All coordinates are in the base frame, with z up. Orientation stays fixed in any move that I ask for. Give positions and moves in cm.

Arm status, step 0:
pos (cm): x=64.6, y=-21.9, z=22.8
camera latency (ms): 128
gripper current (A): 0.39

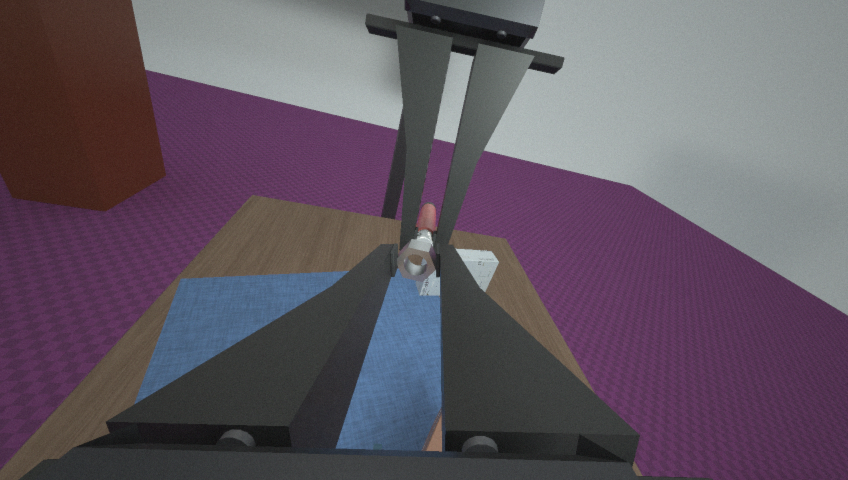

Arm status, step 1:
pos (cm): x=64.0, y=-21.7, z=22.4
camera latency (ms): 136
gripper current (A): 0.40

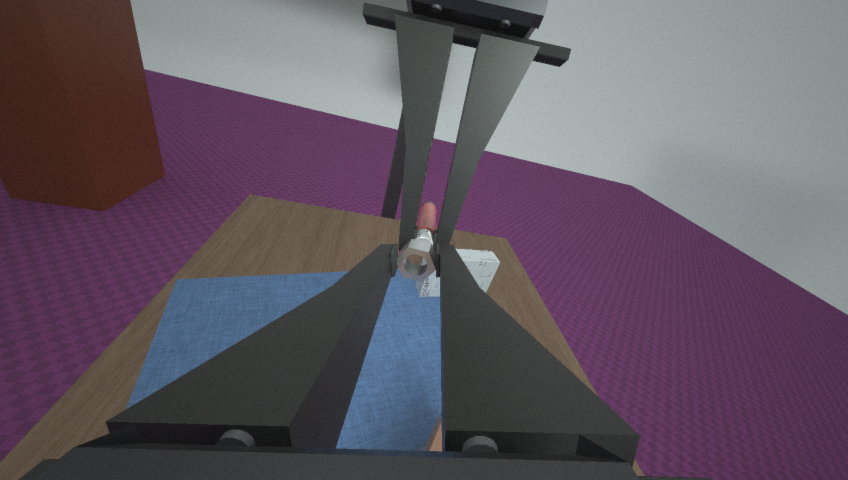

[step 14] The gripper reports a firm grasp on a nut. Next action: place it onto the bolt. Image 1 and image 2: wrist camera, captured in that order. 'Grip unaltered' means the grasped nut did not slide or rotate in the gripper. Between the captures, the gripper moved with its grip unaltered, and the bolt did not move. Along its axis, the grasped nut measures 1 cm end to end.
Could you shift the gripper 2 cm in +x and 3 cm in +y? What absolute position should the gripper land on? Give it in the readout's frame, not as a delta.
x=66.0, y=-18.7, z=22.4

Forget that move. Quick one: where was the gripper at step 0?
x=64.6, y=-21.9, z=22.8

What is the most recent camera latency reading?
136 ms

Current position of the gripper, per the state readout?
x=64.0, y=-21.7, z=22.4
